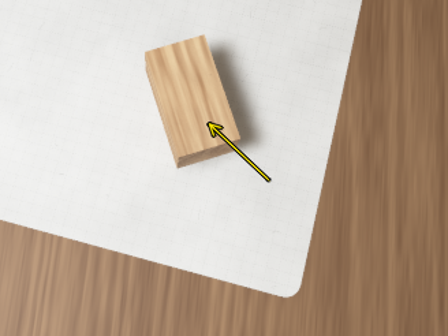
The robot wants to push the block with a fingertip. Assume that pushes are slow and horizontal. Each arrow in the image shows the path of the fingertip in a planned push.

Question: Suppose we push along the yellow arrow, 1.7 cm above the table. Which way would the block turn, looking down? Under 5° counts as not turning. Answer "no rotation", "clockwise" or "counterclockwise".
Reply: no rotation
